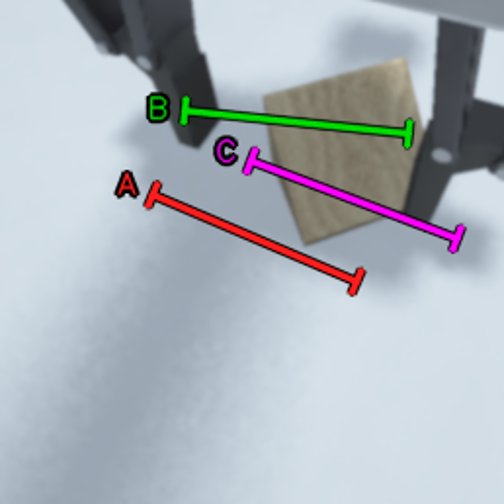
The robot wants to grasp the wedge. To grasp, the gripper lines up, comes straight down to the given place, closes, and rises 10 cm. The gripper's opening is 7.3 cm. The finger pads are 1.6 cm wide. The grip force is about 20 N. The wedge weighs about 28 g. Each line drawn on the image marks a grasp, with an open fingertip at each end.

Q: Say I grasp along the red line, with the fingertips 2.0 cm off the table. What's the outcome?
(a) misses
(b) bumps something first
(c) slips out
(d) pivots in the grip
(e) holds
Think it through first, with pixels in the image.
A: Open fingertips: (152, 194) and (356, 281)
Way in: clear.
Between the pads: nothing. They close 1.7 cm to the side of it.
Answer: a
